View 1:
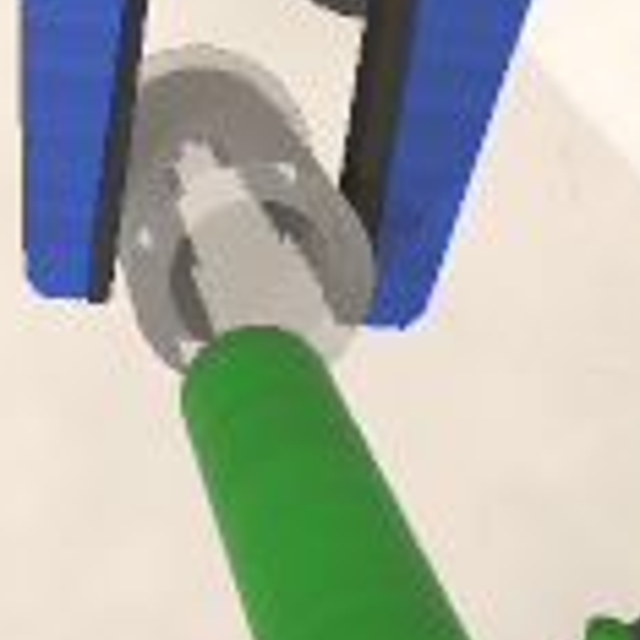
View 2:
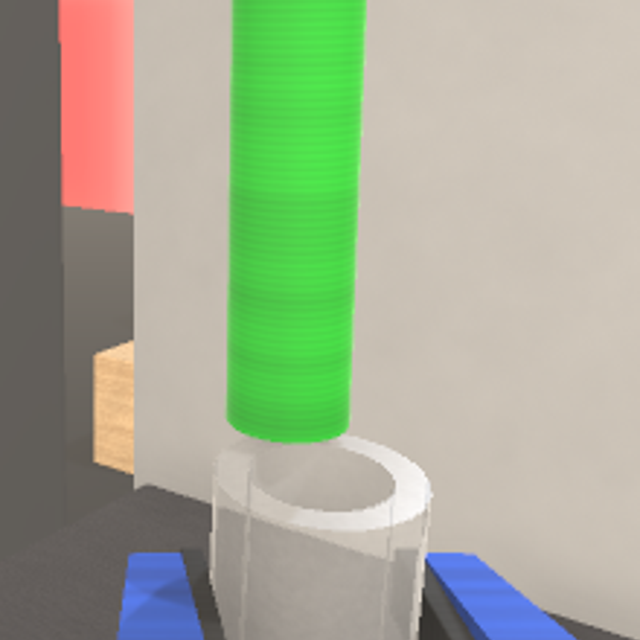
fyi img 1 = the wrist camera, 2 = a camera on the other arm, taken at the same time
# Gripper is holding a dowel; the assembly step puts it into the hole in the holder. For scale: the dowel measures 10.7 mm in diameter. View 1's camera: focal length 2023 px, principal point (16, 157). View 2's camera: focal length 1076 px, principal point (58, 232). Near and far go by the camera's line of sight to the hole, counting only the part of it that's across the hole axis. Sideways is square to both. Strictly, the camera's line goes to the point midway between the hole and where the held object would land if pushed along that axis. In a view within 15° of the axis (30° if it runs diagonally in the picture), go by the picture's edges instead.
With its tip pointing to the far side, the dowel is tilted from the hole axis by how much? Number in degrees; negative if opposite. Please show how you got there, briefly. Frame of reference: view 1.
Tip at (255, 395)
30 mm back along its center line: (340, 599)
If it were straight, that would be at (331, 582)
The difference has a component of 19.4 px to the far side
At about 16.4 px/mm, that's 19.4 / 16.4 = 1.2 mm
Its rear end leans asin(1.2 / 30) = 2° that way, so its tip points to the near side
So: -2

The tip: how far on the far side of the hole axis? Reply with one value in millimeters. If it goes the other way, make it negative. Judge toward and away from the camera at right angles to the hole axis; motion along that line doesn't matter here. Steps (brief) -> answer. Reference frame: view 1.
View 1: tip at (255, 395), hole at (252, 279)
View 2: tip at (287, 418), hole at (320, 475)
Let g be the gap along the axis, d the offset away from view 1's camera, and s the offset to the right in view 1
s ≈ -3.1 mm
In view 1 it looks 7.5 mm out along the axis: 0.32 g + 0.95 d + 0.03 s = 7.5
In view 2 it looks 4.6 mm out along the axis: 0.89 g + 0.32 d - 0.32 s = 4.6
Solving: g = 1.3 mm, d = 7.5 mm
So: 7.5
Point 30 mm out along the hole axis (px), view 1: (328, 436)
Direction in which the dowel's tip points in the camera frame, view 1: [-0.04, -0.27, 0.96]
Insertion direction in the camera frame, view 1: [-0.03, -0.23, 0.97]
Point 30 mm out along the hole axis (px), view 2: (345, 106)
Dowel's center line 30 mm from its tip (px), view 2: (296, 75)
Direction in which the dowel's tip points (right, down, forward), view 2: [0.02, 0.97, 0.22]
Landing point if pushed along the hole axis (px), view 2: (286, 432)
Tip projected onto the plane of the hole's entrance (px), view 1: (252, 389)

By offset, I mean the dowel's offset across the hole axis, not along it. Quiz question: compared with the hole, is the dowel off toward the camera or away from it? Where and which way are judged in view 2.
Away from it
